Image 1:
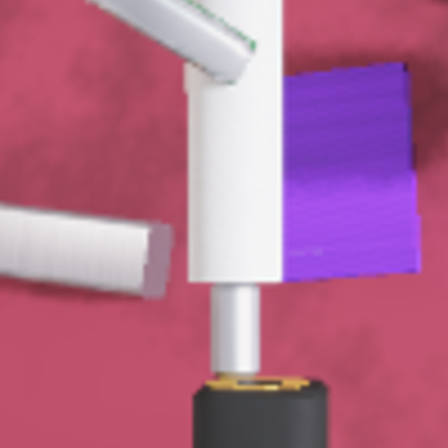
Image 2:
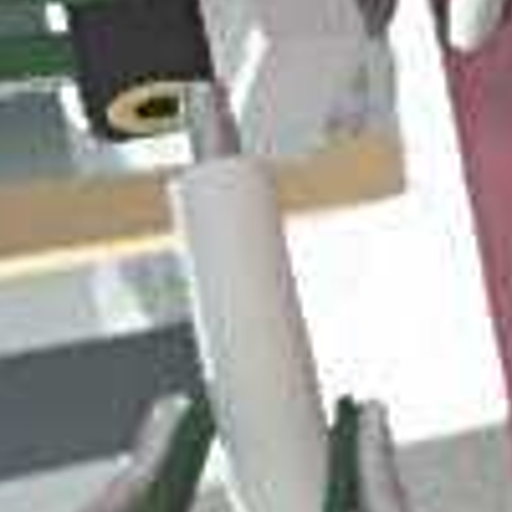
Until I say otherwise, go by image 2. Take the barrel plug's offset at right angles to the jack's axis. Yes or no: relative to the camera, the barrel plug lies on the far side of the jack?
No

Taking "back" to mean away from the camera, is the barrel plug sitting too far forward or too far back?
too far forward

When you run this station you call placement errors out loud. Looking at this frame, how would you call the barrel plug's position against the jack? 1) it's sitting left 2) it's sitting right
2
